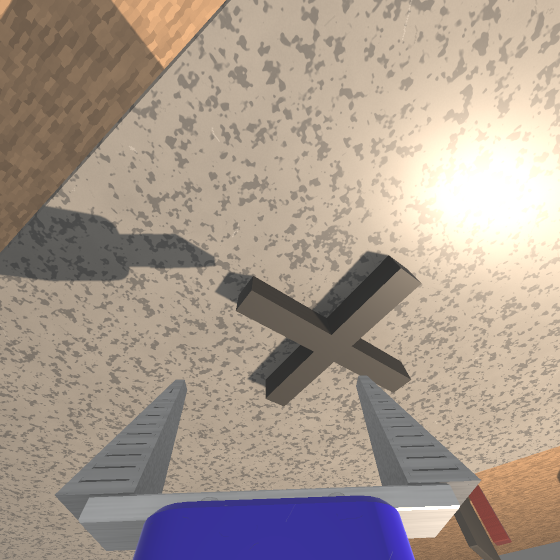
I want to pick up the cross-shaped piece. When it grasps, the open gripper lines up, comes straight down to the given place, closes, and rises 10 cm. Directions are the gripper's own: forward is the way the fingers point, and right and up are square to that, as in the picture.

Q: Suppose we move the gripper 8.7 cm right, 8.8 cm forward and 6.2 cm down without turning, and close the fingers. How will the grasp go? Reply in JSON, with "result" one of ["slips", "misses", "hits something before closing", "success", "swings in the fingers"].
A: {"result": "hits something before closing"}

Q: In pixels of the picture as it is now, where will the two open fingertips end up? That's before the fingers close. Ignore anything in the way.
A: (324, 344) and (414, 343)

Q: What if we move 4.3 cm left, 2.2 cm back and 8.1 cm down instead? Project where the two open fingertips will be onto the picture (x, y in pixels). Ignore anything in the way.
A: (121, 518) and (269, 513)

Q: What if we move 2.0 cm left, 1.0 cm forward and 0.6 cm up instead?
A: (147, 360) and (312, 357)

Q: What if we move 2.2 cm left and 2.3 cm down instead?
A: (149, 415) and (307, 411)

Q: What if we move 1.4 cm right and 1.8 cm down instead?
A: (220, 408) and (378, 404)

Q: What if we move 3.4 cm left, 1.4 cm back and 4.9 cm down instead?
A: (128, 472) and (286, 467)

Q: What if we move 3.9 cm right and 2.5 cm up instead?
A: (268, 342) and (454, 339)

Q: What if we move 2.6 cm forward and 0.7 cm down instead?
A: (201, 353) and (342, 351)

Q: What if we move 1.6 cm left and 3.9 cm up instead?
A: (128, 319) and (333, 317)
